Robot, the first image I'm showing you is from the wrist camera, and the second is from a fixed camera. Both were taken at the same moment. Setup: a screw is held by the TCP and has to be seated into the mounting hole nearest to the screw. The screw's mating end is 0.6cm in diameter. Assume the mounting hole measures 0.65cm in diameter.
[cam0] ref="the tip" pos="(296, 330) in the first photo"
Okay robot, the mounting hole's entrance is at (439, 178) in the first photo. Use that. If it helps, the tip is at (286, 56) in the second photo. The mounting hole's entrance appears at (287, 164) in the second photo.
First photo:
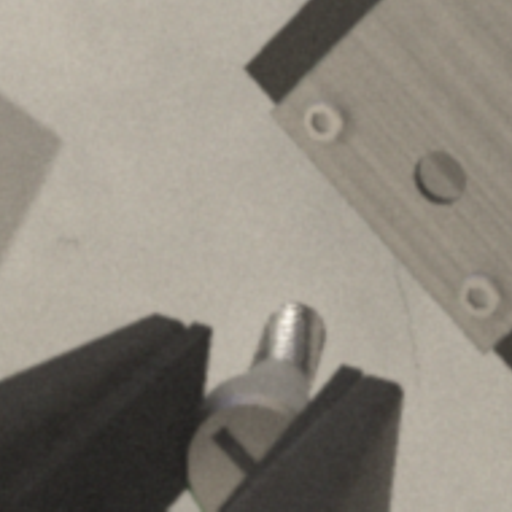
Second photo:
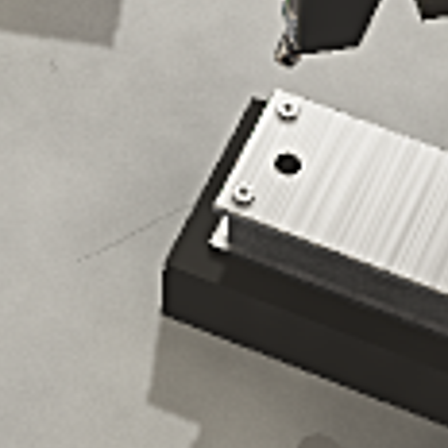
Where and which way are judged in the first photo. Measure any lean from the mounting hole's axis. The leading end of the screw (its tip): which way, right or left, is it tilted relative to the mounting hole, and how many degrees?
Left, 15°

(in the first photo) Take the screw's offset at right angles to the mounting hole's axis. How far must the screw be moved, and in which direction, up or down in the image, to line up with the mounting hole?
2.1 mm up

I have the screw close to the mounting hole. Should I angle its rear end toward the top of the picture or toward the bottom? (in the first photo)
Bottom

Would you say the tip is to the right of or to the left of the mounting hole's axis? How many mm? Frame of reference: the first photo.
2.4 mm left

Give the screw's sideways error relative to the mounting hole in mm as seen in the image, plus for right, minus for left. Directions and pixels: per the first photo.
-2.4 mm
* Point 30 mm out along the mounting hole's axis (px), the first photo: (354, 273)
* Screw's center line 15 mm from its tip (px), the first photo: (274, 398)
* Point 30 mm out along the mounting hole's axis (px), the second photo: (296, 88)
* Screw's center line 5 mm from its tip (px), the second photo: (291, 47)
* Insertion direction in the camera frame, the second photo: [-0.01, 0.58, 0.82]
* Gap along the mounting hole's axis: 40.0 mm
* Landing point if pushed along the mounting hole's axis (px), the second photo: (275, 158)
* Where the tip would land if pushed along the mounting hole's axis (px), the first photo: (420, 193)

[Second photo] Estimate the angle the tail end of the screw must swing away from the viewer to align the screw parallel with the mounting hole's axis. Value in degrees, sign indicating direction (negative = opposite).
12

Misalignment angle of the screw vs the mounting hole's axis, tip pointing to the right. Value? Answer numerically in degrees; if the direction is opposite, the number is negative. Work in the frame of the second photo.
-9

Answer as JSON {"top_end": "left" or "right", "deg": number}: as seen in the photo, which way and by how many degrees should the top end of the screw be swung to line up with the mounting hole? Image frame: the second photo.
{"top_end": "left", "deg": 9}
